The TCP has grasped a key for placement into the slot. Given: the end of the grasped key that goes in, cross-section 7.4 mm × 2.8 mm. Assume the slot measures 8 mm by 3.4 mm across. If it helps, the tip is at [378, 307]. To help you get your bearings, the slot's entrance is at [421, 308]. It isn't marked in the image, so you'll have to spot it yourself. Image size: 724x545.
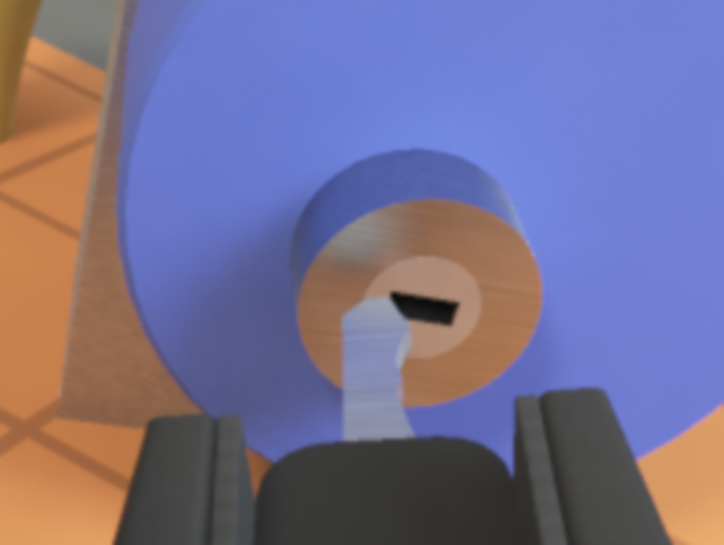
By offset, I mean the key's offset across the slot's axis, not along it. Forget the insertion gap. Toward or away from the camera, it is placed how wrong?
Too much toward the camera
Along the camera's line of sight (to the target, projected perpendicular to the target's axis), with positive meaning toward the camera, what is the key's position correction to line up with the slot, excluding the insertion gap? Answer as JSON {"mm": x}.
{"mm": -4.7}
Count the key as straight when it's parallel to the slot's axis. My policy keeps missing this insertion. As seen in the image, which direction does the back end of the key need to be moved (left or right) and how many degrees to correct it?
Right, 6 degrees
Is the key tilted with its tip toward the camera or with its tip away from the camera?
It's tilted 2° with its tip toward the camera.
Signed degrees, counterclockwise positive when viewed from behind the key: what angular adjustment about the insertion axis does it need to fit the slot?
-18
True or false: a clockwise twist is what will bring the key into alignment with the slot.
True
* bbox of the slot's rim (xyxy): [382, 290, 460, 326]
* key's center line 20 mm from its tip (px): [383, 435]
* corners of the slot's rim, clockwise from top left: [391, 290], [460, 301], [451, 326], [382, 315]
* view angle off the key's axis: 37°
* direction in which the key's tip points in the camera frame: [-0.06, -0.64, 0.77]
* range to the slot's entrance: 14.6 cm
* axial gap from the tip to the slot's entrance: 4.8 mm
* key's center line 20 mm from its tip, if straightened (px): [404, 425]
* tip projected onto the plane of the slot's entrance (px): [373, 283]
